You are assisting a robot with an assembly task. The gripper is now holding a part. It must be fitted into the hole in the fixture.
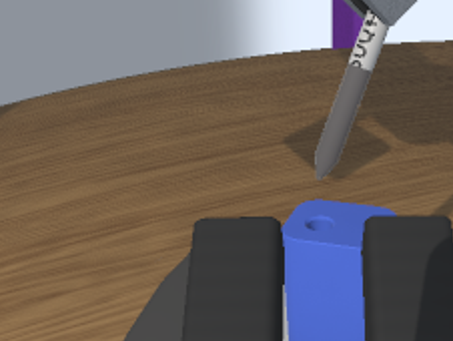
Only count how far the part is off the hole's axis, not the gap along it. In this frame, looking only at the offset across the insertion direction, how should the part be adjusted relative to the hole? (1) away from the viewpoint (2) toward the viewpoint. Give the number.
2
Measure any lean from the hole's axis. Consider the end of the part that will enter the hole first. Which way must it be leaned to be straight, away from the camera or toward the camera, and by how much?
Away from the camera, 10°
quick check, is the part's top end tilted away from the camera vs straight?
yes
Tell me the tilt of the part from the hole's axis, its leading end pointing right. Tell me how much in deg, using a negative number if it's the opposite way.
-20
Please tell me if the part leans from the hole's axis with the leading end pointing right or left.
Left
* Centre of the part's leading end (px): (318, 179)
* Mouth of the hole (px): (319, 223)
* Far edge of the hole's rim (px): (319, 217)
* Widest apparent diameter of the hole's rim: 26 px
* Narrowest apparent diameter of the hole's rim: 12 px
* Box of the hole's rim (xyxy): [306, 217, 332, 229]
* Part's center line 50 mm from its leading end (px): (366, 49)
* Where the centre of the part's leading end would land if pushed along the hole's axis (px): (319, 211)
